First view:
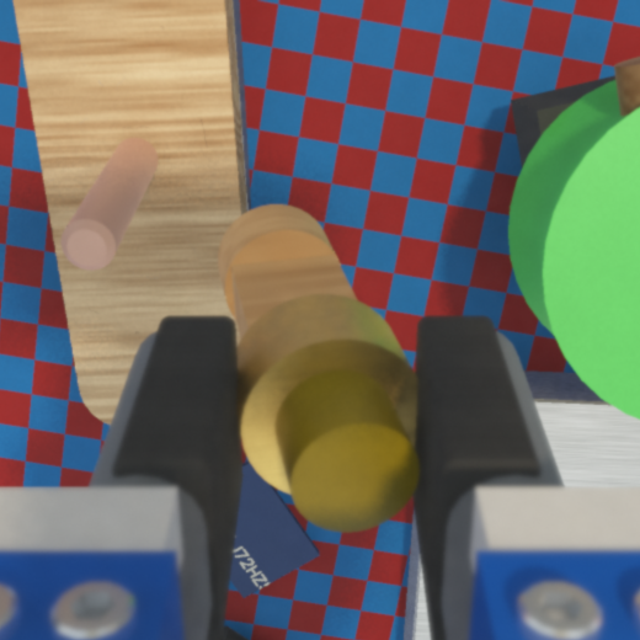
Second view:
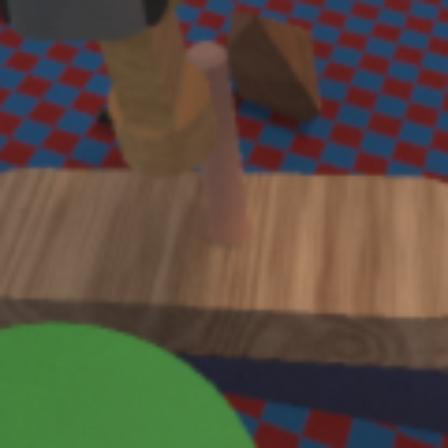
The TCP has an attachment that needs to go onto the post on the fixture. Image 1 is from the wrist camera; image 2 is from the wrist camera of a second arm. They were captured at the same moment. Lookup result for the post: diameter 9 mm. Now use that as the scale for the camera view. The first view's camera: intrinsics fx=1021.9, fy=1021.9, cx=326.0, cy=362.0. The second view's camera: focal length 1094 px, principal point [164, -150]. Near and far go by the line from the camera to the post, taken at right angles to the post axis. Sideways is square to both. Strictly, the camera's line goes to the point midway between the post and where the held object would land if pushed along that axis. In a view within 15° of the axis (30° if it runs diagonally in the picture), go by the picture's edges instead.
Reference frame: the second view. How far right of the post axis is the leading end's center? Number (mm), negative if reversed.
-9.3
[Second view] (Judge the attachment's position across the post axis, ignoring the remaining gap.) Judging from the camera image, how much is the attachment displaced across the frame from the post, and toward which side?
9.3 mm toward the left
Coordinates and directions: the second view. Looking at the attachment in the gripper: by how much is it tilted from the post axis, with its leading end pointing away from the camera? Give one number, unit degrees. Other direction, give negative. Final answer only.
10
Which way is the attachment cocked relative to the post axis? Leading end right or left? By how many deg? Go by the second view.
right, 4 deg
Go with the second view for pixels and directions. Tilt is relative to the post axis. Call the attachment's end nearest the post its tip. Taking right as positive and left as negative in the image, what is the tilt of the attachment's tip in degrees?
4°
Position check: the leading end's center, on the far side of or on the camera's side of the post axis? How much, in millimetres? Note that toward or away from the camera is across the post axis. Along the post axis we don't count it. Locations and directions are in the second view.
camera's side, 29.4 mm
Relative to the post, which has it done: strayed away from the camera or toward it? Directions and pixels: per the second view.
toward
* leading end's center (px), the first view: [273, 257]
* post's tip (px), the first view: [86, 247]
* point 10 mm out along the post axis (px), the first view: [73, 271]
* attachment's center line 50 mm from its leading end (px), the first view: [332, 417]
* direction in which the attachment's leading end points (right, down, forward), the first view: [-0.19, -0.47, 0.86]
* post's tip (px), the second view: [204, 50]
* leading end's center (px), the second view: [169, 137]
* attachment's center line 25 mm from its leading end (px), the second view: [143, 41]
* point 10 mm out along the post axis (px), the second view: [198, 10]
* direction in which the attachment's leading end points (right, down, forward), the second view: [0.18, 0.80, 0.57]
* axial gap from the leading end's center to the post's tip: 2.8 mm
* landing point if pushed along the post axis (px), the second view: [171, 150]
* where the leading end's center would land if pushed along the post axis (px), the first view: [274, 250]
